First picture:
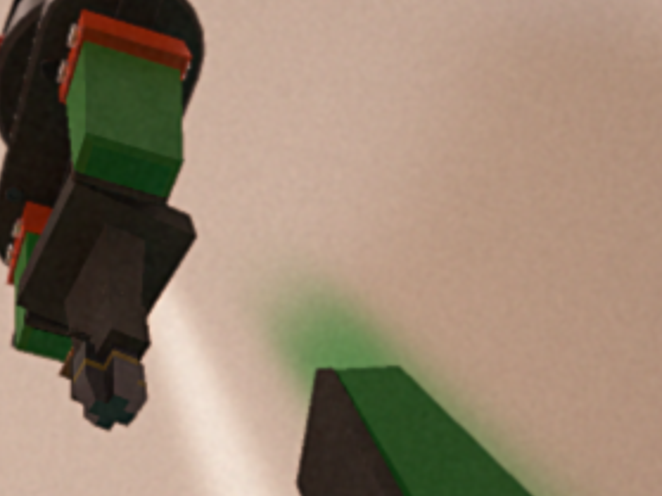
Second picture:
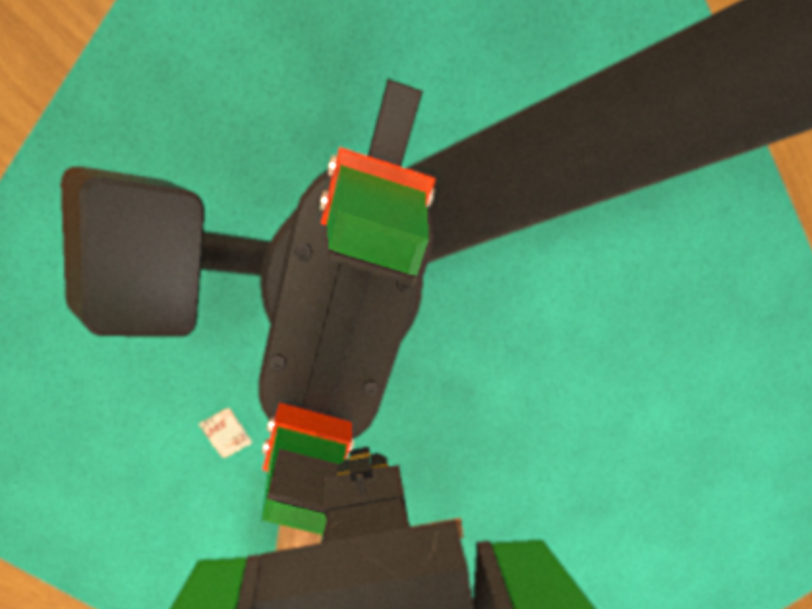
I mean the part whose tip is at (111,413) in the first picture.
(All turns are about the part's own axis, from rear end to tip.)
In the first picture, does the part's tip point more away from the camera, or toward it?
toward

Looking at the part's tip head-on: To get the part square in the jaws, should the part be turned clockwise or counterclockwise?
counterclockwise
